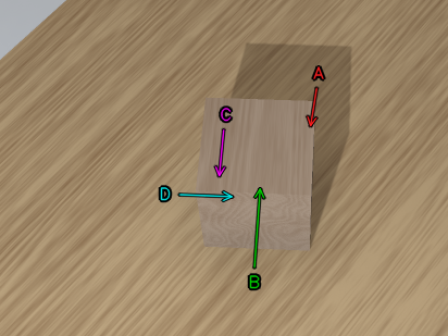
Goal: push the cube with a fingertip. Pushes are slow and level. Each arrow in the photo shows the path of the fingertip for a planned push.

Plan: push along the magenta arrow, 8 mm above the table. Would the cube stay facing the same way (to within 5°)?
No
